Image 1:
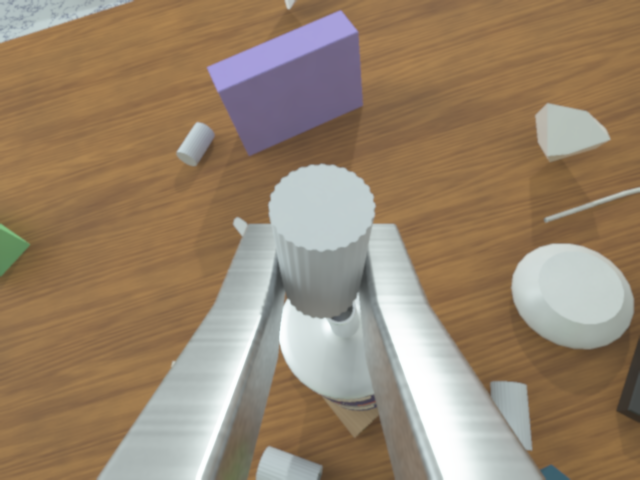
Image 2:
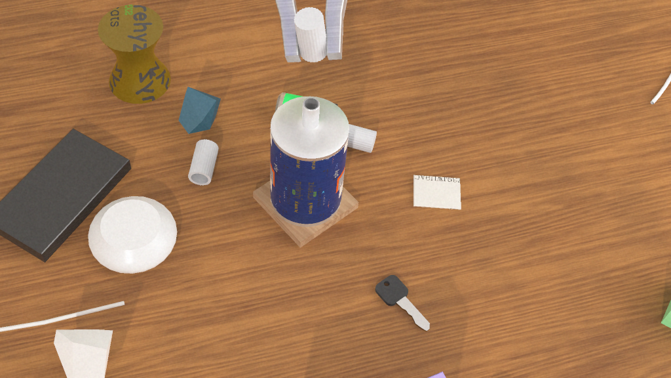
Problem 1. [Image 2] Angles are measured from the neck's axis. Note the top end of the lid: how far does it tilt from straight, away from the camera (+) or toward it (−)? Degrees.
-5°
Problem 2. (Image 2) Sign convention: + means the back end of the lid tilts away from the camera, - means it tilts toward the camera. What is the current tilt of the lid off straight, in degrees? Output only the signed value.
-5
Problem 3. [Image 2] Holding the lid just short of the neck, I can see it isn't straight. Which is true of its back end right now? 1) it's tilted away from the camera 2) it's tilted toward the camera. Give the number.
2
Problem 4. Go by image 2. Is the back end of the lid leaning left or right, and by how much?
Left, 8°
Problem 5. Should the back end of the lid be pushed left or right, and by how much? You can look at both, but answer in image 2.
Right, 8°
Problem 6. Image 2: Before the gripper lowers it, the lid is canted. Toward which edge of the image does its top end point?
Left
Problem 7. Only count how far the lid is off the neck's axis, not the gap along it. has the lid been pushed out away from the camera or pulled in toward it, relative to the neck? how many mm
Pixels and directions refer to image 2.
pushed out away from the camera, 6.2 mm
